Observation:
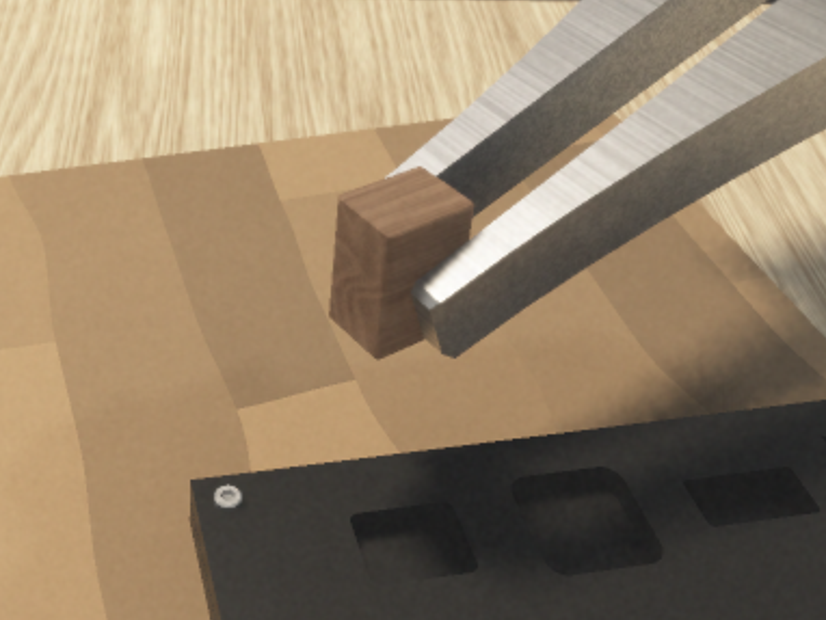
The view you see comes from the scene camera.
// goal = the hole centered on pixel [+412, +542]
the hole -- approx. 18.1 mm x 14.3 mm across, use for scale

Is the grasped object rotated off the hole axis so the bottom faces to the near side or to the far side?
near side
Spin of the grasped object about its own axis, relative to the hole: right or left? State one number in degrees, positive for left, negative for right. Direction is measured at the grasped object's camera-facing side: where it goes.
-22
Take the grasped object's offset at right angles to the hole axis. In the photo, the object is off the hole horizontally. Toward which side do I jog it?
The right side
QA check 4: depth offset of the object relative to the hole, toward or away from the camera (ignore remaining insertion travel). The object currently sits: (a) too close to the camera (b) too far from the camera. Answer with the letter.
b
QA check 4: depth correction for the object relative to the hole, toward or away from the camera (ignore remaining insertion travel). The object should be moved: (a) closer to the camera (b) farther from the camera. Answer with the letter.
a
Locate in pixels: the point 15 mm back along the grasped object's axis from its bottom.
(401, 243)
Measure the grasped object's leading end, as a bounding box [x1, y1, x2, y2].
[326, 282, 459, 362]
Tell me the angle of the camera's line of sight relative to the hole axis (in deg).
39 degrees
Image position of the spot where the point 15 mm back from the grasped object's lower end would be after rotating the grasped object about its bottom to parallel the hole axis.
(402, 247)
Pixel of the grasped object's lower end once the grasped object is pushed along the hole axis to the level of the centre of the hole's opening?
(372, 474)
